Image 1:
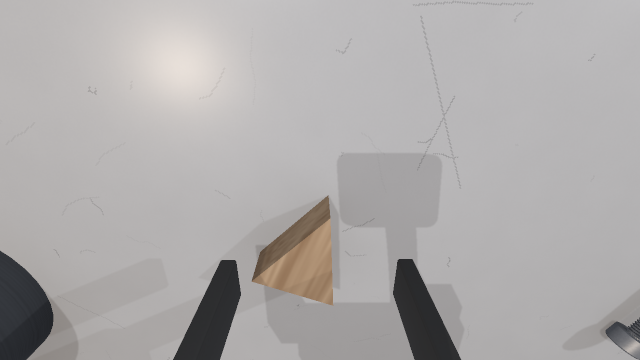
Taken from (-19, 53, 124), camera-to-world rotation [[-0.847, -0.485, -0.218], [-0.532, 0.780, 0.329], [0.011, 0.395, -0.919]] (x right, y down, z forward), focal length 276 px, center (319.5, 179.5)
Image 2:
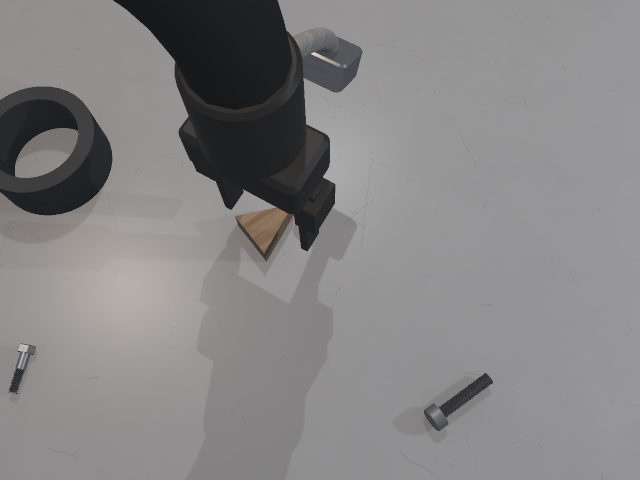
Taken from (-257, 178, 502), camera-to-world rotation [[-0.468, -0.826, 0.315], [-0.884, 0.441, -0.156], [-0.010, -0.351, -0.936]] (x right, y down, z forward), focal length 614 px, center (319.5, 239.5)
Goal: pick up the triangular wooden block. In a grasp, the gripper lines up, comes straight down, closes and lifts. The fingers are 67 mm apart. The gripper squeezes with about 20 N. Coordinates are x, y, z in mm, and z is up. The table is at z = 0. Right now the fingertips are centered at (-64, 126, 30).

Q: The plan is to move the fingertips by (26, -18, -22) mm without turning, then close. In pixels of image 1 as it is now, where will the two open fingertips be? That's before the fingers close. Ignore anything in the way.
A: (218, 192) and (362, 192)

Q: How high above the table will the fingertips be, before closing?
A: 8 mm

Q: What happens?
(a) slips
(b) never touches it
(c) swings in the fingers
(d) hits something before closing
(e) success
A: e

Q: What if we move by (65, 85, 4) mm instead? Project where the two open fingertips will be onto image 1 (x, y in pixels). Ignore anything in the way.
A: (32, 344) and (176, 343)

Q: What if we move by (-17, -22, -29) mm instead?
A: (301, 221) and (430, 220)

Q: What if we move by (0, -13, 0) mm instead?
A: (253, 255) and (413, 254)
